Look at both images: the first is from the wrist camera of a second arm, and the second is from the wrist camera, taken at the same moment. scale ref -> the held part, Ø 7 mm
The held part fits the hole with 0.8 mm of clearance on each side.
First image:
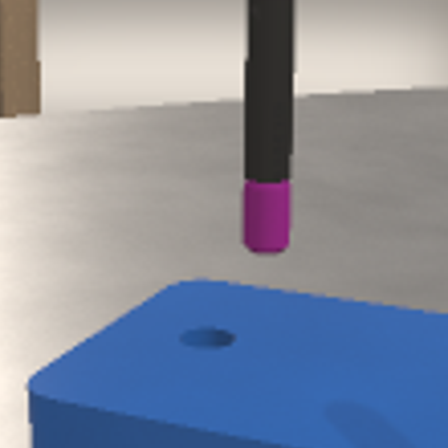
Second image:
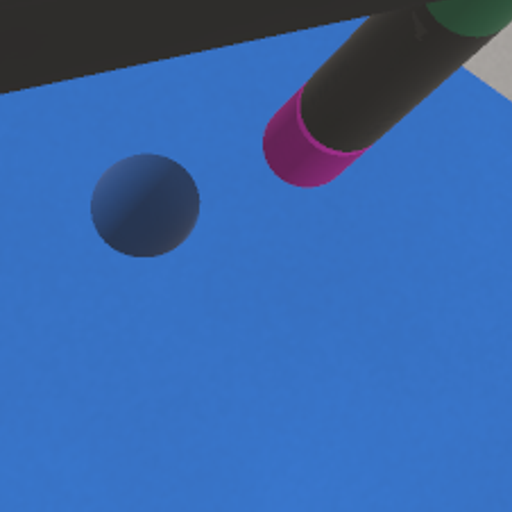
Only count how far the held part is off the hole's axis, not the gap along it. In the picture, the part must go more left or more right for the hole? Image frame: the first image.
More left
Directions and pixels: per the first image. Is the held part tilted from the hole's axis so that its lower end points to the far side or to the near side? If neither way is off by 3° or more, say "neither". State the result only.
neither
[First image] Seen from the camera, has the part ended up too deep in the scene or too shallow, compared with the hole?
Too deep
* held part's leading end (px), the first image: x=265, y=249
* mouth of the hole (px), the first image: x=207, y=338
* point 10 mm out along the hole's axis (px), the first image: x=207, y=274
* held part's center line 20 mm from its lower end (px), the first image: x=268, y=117
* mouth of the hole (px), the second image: x=146, y=205
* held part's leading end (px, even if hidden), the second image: x=303, y=147
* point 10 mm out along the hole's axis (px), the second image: x=176, y=171
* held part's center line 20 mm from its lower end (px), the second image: x=384, y=70
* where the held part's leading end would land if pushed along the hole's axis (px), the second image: x=258, y=190
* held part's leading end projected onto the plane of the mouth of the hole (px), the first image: x=264, y=331
